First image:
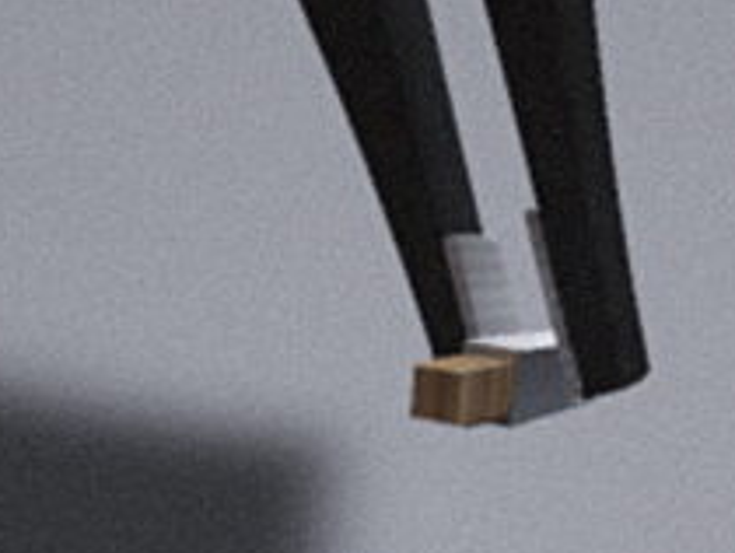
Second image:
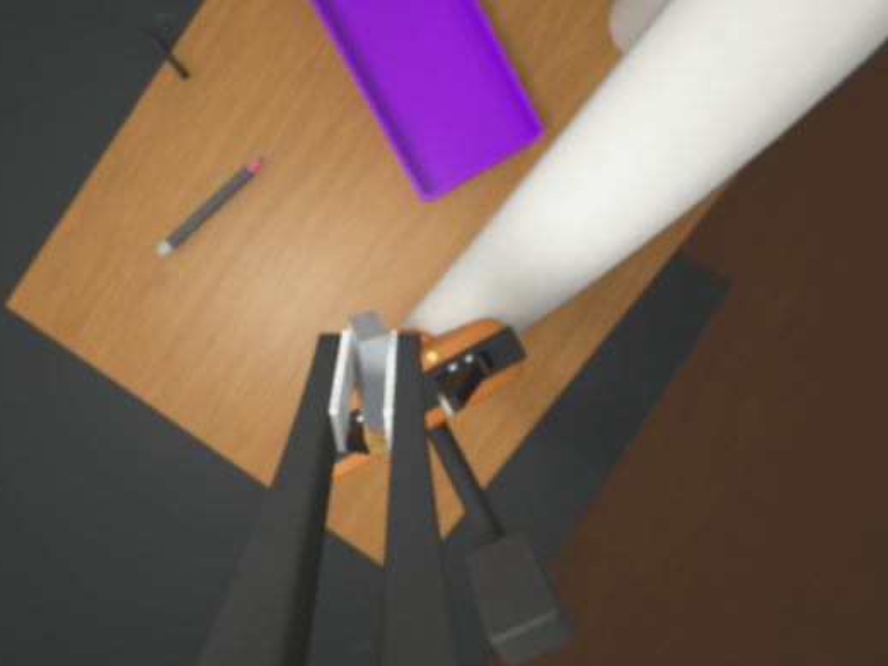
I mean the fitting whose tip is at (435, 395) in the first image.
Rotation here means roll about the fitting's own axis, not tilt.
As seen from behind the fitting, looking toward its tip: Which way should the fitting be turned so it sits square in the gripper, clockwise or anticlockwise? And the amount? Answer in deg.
22.5° clockwise
